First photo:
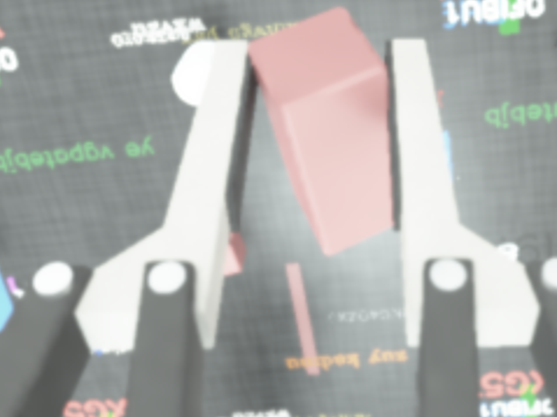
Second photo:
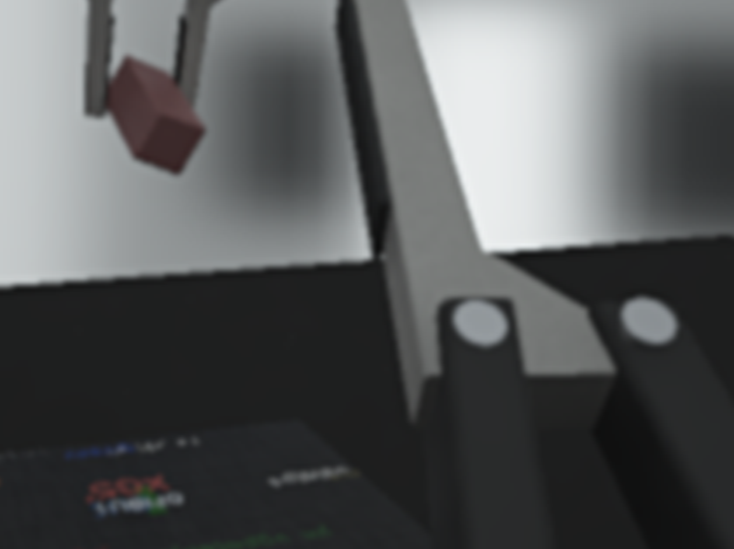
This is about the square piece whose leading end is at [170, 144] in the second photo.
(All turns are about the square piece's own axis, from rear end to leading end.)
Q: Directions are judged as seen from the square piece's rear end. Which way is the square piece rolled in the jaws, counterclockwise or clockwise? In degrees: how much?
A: 24 degrees counterclockwise
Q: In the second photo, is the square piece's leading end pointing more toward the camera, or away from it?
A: toward
